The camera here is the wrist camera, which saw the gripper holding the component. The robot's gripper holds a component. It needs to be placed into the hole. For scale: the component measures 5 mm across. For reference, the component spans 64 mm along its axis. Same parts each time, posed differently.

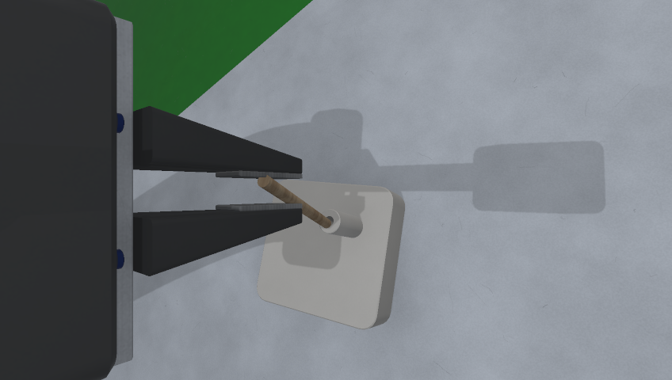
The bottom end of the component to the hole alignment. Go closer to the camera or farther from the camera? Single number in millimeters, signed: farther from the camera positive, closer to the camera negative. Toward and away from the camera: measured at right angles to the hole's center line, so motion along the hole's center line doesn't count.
-1
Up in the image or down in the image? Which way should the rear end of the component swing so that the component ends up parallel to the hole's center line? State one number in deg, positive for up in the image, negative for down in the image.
-9
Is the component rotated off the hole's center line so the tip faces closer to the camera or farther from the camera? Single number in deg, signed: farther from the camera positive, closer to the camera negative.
7
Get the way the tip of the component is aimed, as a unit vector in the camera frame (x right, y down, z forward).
[0.33, 0.32, 0.89]

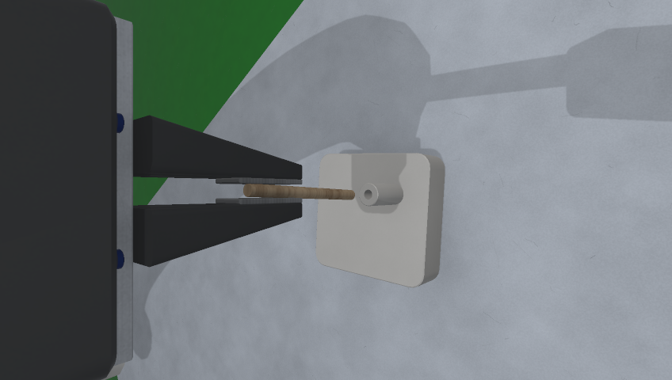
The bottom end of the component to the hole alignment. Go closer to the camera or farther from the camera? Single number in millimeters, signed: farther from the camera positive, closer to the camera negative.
4
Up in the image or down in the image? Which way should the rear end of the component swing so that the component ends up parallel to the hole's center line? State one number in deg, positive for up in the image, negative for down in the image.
-2
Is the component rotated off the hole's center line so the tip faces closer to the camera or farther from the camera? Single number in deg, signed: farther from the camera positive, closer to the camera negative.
1
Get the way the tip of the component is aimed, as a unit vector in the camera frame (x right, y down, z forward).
[0.62, 0.04, 0.78]

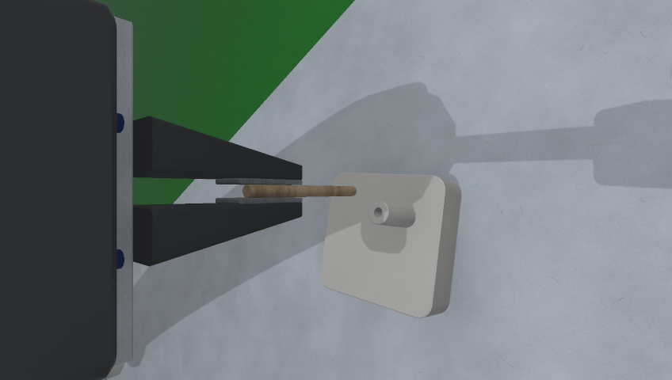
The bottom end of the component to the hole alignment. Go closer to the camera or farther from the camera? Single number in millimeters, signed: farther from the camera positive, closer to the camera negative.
-5
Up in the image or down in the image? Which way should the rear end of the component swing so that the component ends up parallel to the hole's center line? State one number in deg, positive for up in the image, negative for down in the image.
7
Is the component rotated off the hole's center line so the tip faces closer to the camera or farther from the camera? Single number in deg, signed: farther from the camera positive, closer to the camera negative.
4
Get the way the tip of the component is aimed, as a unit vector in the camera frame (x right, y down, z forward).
[0.64, 0.00, 0.77]

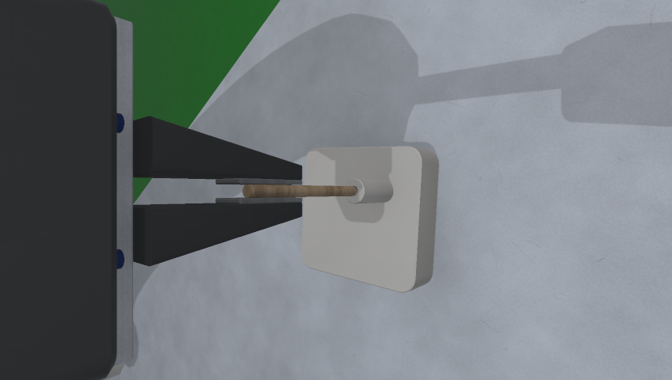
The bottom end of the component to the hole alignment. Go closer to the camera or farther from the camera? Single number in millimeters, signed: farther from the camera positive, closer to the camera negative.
0
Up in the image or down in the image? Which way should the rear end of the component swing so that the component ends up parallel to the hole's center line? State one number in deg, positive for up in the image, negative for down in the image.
0
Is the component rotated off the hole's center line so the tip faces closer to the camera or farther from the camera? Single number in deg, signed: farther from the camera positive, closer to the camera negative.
0
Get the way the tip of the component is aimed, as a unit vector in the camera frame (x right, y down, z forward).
[0.64, 0.00, 0.77]

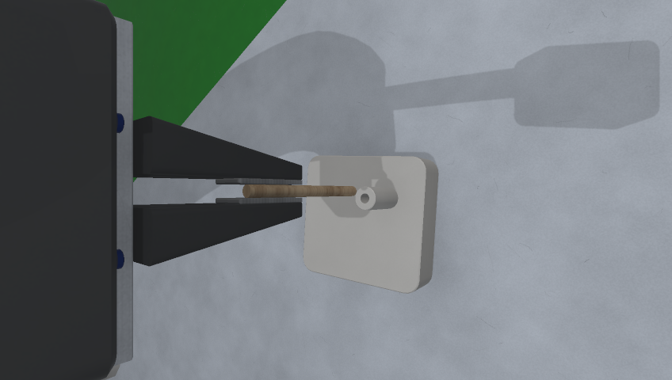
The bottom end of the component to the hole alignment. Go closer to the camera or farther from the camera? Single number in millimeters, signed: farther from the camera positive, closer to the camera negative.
1
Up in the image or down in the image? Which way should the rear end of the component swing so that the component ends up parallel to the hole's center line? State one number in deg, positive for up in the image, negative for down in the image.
0
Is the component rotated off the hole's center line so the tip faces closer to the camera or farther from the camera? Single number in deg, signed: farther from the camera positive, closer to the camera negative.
-5
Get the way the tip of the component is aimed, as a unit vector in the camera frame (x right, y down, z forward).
[0.64, 0.00, 0.77]

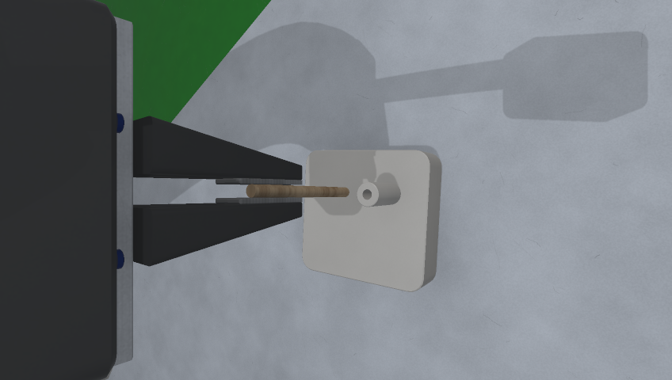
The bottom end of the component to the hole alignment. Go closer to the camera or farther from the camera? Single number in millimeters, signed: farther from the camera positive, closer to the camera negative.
-9
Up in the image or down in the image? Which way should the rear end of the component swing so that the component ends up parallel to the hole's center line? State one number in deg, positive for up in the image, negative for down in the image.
-1
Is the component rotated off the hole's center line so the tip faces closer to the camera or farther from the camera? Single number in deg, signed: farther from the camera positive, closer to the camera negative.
0
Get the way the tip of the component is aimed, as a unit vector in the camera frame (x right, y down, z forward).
[0.55, 0.01, 0.83]

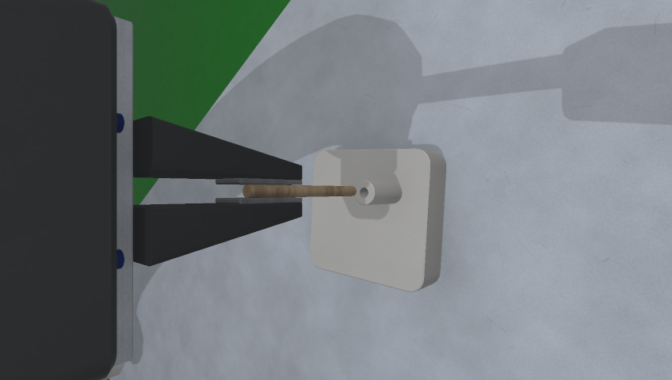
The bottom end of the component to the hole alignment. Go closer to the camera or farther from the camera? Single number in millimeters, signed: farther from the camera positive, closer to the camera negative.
-2
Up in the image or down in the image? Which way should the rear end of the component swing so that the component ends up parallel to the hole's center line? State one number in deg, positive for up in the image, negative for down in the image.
0
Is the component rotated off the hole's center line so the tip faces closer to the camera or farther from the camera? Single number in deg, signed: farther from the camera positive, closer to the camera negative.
0
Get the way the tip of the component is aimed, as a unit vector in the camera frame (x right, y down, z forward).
[0.64, 0.00, 0.77]

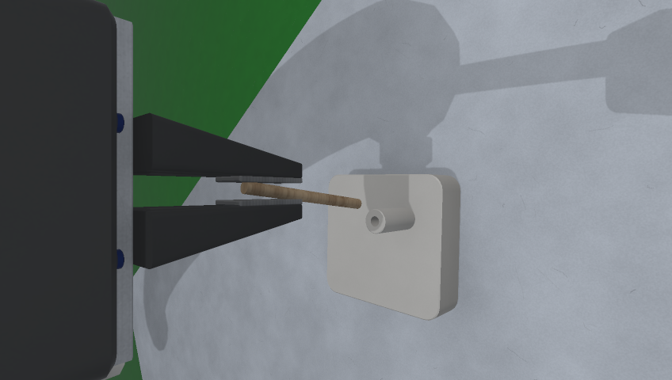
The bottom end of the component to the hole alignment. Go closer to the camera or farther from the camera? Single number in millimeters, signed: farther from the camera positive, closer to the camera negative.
-1
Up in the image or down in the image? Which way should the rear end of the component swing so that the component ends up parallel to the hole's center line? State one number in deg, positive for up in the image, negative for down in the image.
-7
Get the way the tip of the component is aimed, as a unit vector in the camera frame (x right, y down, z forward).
[0.70, 0.12, 0.71]
